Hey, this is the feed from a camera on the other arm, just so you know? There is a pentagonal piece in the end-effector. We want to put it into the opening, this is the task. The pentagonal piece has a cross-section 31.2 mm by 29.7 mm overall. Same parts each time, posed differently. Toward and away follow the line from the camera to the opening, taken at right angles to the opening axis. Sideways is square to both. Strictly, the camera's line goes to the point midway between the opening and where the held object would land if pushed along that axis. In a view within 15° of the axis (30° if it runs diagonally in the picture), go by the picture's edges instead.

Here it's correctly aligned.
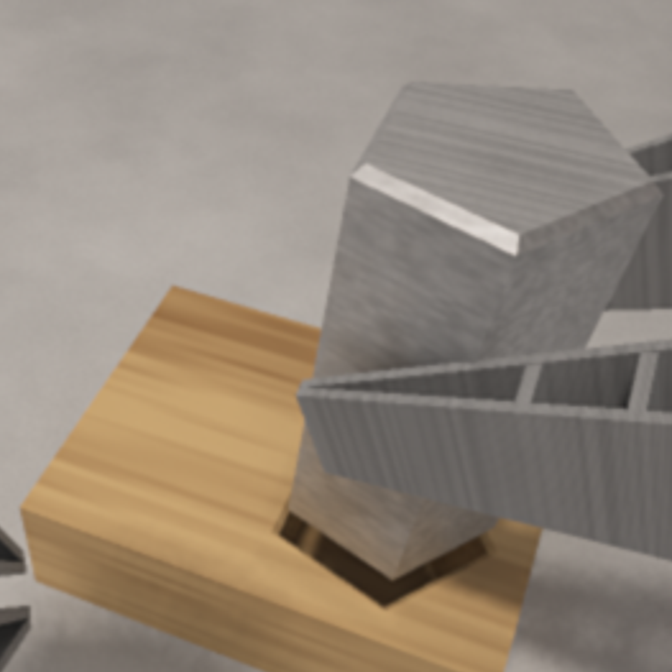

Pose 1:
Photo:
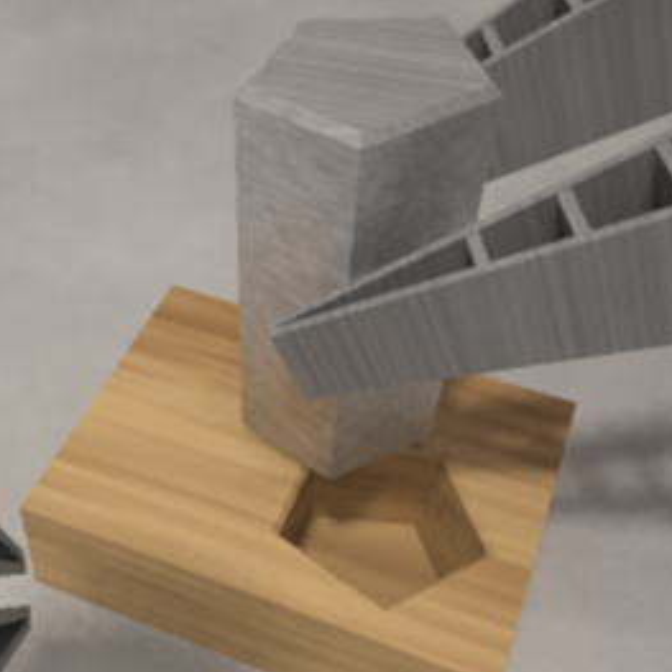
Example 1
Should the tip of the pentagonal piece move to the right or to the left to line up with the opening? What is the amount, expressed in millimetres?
right, 12 mm

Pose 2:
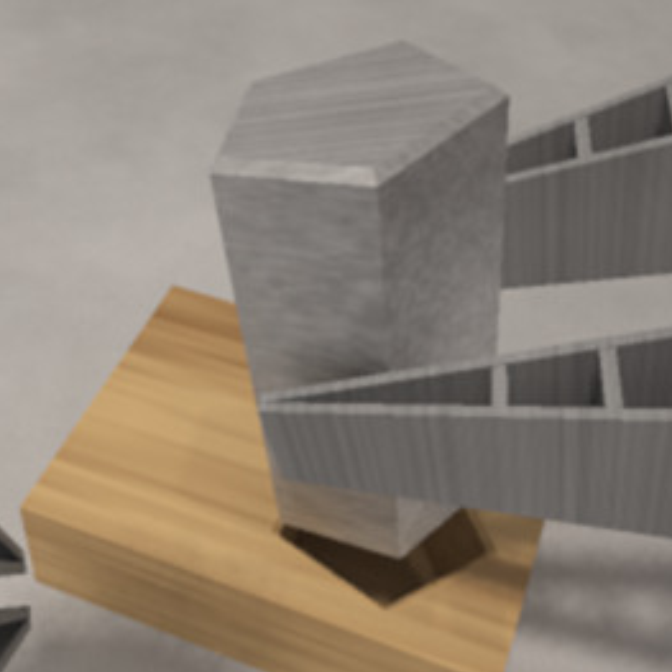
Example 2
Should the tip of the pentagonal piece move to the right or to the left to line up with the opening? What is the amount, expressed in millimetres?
right, 2 mm
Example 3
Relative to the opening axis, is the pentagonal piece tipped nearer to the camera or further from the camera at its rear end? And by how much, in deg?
further, 1 deg

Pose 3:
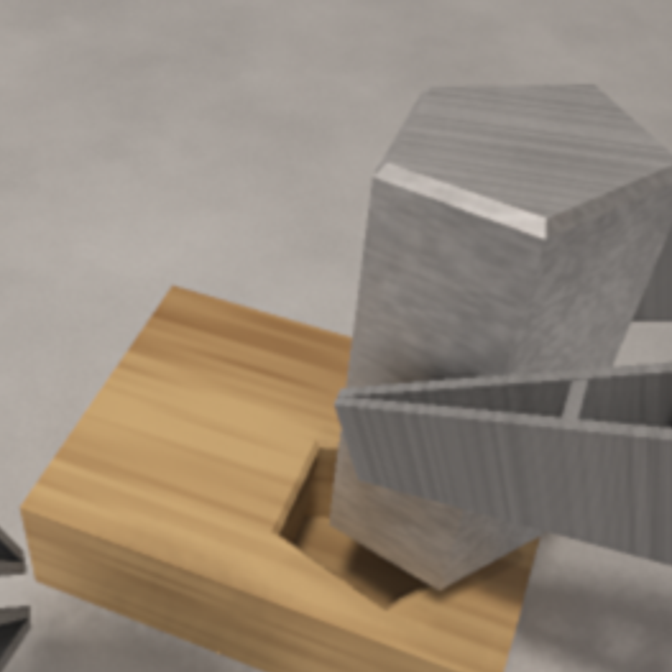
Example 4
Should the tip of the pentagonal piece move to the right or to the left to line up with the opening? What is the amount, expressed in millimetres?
left, 7 mm
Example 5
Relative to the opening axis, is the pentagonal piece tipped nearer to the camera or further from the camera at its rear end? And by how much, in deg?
further, 2 deg
